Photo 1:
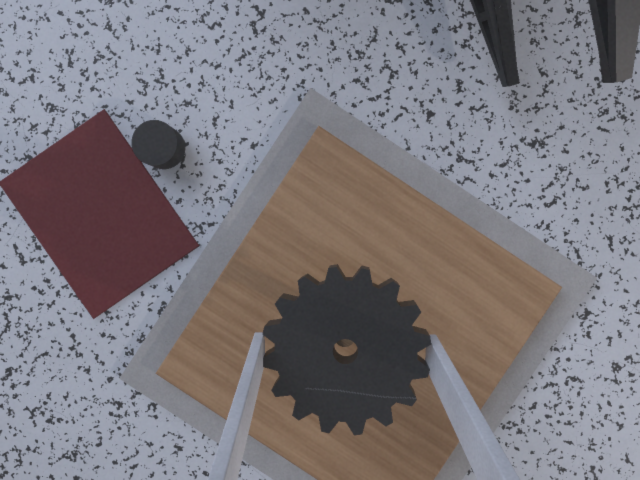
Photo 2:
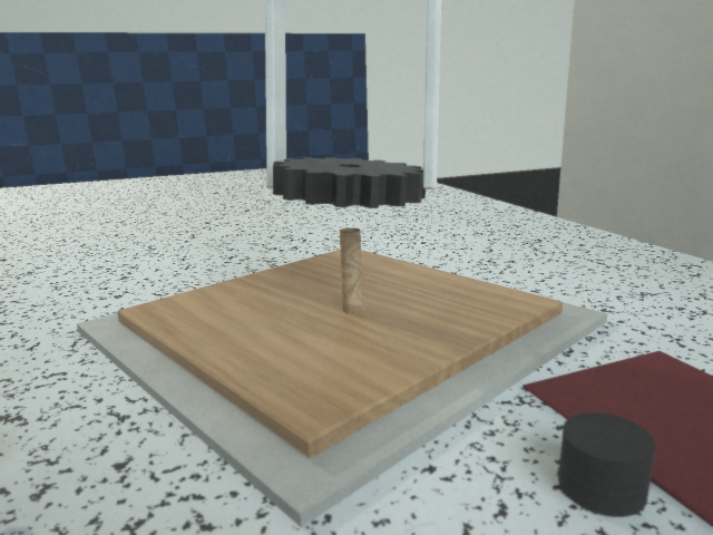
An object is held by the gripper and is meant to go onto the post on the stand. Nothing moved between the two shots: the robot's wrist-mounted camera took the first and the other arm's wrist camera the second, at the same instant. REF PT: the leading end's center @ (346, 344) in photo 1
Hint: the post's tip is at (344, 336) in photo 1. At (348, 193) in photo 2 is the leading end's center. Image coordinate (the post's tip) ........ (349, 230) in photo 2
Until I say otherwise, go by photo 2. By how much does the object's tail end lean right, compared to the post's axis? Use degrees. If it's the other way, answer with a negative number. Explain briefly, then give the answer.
Leading end at (348, 193)
10 mm back along its center line: (350, 163)
If it were straight, that would be at (347, 163)
The difference has a component of 2.4 px right
At about 3.05 px/mm, that's 2.4 / 3.05 = 0.8 mm
Its tail end leans asin(0.8 / 10) = 5° that way, so its leading end points left
=> 5
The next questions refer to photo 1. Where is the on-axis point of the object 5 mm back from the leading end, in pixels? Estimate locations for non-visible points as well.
(345, 348)
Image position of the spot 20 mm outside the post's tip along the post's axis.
(347, 349)
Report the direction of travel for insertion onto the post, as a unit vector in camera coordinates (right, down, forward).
[0.00, -0.01, 1.00]
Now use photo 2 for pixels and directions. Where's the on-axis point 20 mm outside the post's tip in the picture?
(347, 171)
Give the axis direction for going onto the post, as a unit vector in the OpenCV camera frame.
[0.03, 0.95, 0.30]
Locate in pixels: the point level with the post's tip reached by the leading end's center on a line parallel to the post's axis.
(350, 230)
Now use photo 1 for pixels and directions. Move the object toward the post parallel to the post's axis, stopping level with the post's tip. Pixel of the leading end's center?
(344, 336)
